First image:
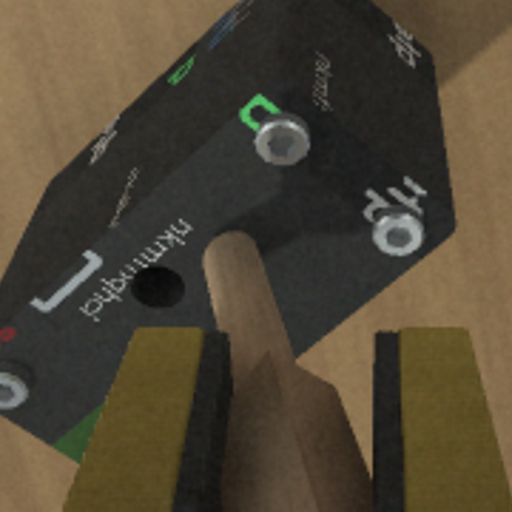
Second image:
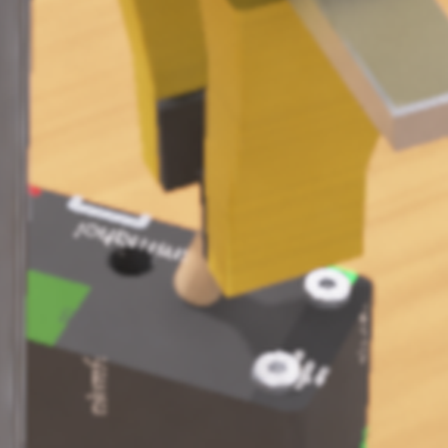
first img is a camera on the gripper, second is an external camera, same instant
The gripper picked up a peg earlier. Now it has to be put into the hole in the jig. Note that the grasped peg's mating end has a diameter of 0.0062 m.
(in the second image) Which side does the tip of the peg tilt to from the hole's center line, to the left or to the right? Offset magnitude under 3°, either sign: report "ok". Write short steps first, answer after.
Tip at [198, 284]
10 mm back along its center line: [219, 242]
If it were straight, that would be at [198, 226]
The difference has a component of 20.8 px to the right
At about 7.73 px/mm, that's 20.8 / 7.73 = 2.7 mm
Its tail end leans asin(2.7 / 10) = 16° that way, so its tip points to the left
Answer: Left
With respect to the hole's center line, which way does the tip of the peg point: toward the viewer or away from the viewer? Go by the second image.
Away
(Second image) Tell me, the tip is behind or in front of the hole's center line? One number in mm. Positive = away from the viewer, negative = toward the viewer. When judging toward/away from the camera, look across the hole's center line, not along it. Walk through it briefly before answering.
The second image: tip at [198, 284], hole at [131, 261]
The first image: tip at [230, 256], hole at [157, 287]
Let g be the gap along the axis, d the offset away from the second image's camera, and s the offset to the right in the second image
s ≈ 8.8 mm
In the second image it looks -3.2 mm out along the axis: 0.76 g + 0.65 d - 0.01 s = -3.2
In the first image it looks 7.0 mm across the axis (right is positive): -1.0 d + 0.09 s = 7.0
Solving: g = 1.2 mm, d = -6.2 mm
Answer: -6.2
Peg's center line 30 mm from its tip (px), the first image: [294, 478]
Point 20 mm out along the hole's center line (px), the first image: [110, 458]
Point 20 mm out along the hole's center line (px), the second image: [131, 143]
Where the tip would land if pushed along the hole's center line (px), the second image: [198, 292]
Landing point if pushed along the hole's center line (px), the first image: [231, 248]
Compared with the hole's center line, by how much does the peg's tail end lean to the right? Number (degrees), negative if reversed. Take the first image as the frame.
16
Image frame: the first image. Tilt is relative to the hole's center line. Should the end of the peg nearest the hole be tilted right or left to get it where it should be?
right
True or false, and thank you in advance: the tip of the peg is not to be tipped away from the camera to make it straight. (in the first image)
True
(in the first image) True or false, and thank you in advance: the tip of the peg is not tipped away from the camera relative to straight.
False
